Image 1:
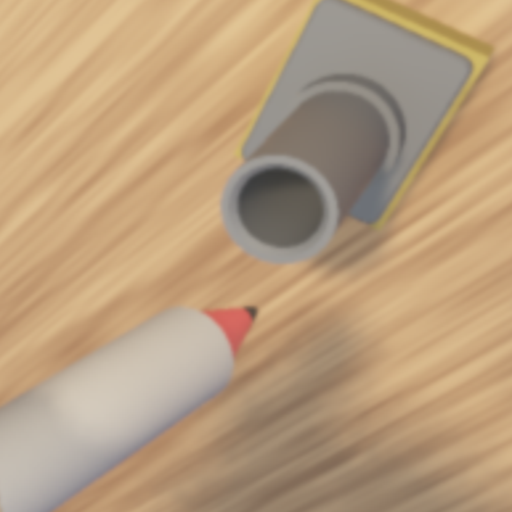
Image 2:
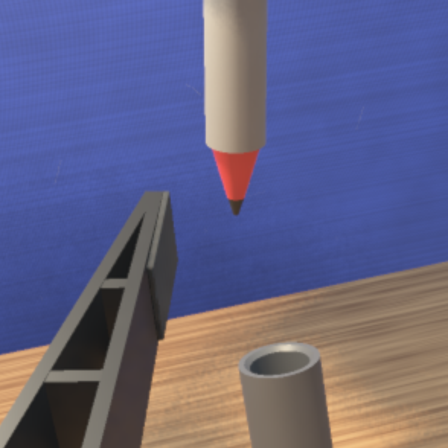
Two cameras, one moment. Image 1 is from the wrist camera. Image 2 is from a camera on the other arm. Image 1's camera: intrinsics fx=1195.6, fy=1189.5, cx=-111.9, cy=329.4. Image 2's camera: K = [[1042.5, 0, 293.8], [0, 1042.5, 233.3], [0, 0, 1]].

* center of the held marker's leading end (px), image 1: (254, 310)
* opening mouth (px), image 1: (277, 210)
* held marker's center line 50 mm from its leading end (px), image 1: (74, 426)
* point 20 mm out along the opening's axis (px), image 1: (246, 249)
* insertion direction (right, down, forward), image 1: [0.53, -0.42, 0.74]
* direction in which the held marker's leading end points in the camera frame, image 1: [0.70, -0.34, 0.63]
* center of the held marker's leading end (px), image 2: (236, 214)
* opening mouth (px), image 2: (279, 359)
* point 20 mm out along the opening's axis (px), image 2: (268, 291)
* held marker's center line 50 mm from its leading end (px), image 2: (235, 29)
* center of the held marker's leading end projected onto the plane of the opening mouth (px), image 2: (258, 354)
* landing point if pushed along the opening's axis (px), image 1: (318, 223)
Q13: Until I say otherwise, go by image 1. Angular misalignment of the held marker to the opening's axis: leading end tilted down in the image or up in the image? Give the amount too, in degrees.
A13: down, 1°
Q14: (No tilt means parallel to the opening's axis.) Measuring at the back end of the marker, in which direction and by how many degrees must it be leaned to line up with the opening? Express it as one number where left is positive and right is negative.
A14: -12°
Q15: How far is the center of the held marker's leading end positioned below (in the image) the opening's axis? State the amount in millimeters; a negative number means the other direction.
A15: 0.7
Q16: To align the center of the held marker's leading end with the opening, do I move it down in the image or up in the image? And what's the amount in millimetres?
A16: up, 0.7 mm
